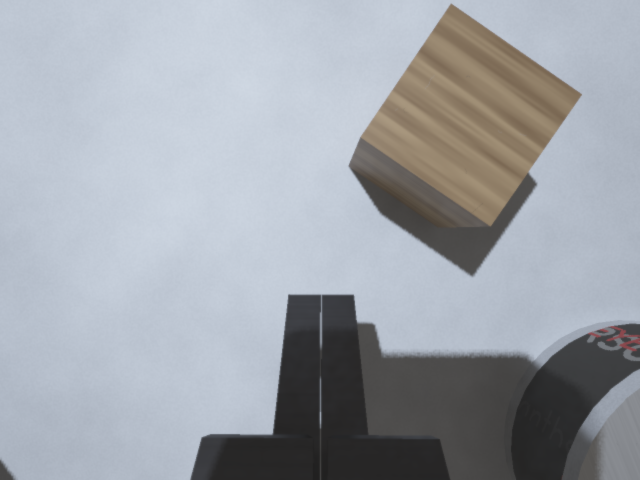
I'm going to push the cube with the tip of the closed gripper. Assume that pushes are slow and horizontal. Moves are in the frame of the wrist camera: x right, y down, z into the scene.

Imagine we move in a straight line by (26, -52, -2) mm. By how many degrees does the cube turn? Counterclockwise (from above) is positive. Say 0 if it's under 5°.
-25
